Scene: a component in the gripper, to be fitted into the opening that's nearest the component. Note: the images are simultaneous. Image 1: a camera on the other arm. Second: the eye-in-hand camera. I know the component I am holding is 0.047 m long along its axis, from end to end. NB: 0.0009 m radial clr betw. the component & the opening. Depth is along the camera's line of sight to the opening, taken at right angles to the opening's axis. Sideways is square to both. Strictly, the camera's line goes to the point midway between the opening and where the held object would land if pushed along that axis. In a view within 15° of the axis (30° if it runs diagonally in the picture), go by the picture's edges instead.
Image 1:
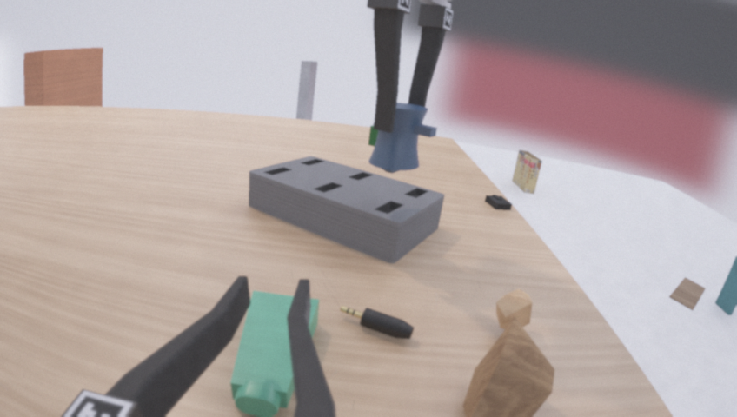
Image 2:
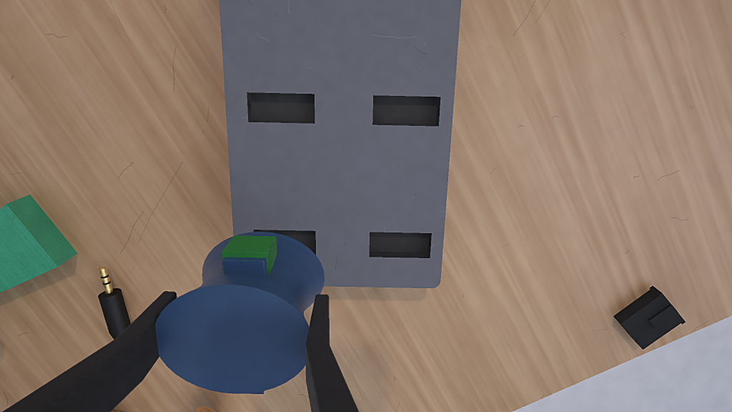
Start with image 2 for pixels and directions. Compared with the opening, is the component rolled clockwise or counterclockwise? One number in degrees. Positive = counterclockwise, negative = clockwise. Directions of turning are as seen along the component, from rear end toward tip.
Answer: 0

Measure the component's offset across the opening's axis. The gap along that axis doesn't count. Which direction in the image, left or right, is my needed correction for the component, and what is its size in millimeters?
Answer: Right, 2.2 mm

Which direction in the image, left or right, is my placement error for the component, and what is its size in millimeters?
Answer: Left, 2.2 mm

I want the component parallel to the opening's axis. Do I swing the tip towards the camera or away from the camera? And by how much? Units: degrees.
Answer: 0°

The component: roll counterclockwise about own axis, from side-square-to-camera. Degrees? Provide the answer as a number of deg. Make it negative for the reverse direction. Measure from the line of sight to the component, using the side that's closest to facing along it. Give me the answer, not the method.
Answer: 25
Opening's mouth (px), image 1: [389, 207]
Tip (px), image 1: [393, 171]
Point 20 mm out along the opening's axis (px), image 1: [393, 181]
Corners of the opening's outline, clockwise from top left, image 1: [373, 209], [391, 200], [404, 204], [387, 213]
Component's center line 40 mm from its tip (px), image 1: [401, 115]
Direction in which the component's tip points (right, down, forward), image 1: [-0.12, 0.93, 0.36]
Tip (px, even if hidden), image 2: [266, 269]
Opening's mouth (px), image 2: [284, 242]
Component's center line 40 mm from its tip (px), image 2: [239, 327]
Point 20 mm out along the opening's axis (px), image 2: [276, 261]
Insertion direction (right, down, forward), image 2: [0.00, -0.29, 0.96]
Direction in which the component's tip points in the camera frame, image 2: [0.00, -0.29, 0.96]
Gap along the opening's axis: 27.9 mm
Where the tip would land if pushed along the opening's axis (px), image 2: [279, 242]
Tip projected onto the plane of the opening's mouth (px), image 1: [387, 207]

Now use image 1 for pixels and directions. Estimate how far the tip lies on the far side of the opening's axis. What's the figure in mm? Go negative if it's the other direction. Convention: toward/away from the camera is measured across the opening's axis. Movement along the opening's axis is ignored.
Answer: -1.9

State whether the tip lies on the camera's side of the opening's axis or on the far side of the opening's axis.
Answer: Camera's side
